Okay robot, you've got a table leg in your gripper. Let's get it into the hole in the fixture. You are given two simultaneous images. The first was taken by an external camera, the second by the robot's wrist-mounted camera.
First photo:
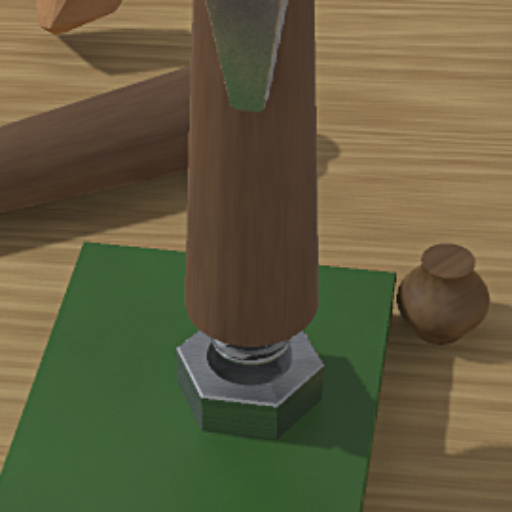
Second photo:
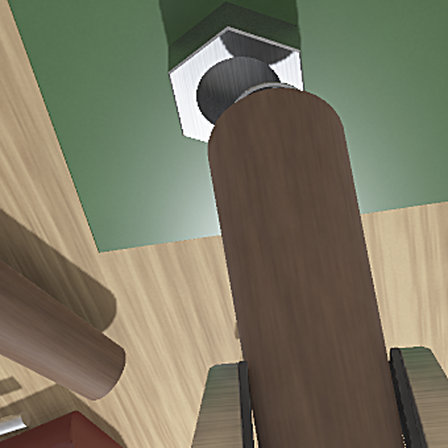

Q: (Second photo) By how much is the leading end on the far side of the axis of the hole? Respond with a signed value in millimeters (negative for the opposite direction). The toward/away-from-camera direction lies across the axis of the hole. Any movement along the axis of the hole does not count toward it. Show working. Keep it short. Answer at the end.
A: The second photo: leading end at (270, 116), hole at (239, 95)
The first photo: leading end at (251, 337), hole at (249, 355)
Let g be the gap along the axis, d the offset away from the second photo's camera, and s the offset to the right in the second photo
s ≈ 5.5 mm
In the second photo it looks 4.3 mm out along the axis: 0.55 g + 0.84 d - 0.02 s = 4.3
In the first photo it looks 0.2 mm across the axis (right is positive): -0.98 d - 0.19 s = 0.2
Solving: g = 10.0 mm, d = -1.3 mm
Final answer: -1.3
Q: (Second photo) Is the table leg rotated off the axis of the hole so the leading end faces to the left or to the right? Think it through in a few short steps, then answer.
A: Leading end at (270, 116)
50 mm back along its center line: (305, 308)
If it were straight, that would be at (294, 308)
The difference has a component of 10.8 px to the right
At about 6.72 px/mm, that's 10.8 / 6.72 = 1.6 mm
Its tail end leans asin(1.6 / 50) = 2° that way, so its leading end points to the left
Final answer: left
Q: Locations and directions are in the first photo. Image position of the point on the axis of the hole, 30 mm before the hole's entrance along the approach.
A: (251, 237)
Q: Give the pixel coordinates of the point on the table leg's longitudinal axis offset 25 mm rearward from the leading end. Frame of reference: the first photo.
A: (251, 238)
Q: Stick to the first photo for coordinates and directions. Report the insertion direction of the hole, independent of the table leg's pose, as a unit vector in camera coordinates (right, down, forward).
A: [0.06, 0.67, 0.74]
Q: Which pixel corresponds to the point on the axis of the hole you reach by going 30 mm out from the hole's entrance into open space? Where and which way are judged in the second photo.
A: (247, 192)
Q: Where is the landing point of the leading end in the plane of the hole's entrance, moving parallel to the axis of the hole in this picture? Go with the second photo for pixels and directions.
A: (266, 86)
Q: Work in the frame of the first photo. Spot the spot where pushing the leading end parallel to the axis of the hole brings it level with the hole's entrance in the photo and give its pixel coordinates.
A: (250, 375)
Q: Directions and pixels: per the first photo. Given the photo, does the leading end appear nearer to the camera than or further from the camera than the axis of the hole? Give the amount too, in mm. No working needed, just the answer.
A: 5.6 mm nearer
